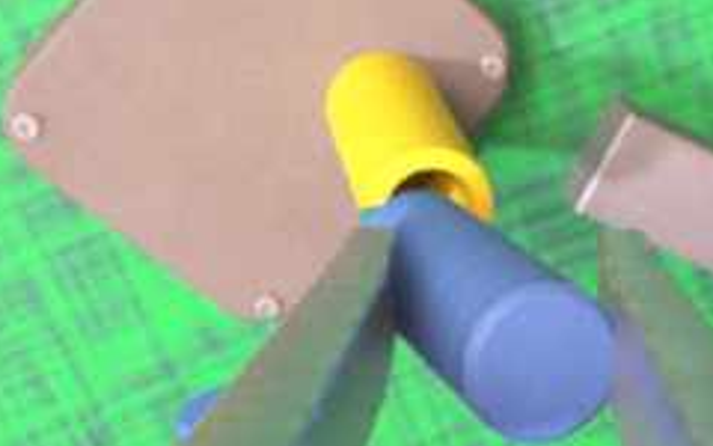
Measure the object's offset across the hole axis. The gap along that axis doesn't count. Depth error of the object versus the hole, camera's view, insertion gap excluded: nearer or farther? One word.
nearer
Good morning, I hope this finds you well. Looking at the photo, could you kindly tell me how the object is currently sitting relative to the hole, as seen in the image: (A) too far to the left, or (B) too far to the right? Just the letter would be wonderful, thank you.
A
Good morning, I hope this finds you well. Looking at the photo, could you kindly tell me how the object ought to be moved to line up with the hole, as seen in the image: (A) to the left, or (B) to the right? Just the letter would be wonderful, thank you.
B
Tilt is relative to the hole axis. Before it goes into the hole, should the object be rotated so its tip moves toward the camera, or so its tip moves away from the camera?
It should be rotated so its tip moves toward the camera.
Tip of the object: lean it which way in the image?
Right
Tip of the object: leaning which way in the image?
Left
